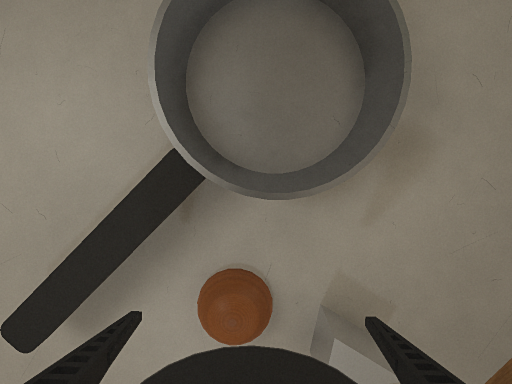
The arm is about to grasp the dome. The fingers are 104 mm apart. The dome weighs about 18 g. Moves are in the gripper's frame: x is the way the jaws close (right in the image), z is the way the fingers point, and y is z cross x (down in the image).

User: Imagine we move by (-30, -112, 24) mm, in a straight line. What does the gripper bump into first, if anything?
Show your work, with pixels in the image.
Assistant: Path of the gripper's tip: (253, 318) to (198, 80)
Height above the table: 60 mm to 36 mm
Nothing is in the way.
Answer: Nothing
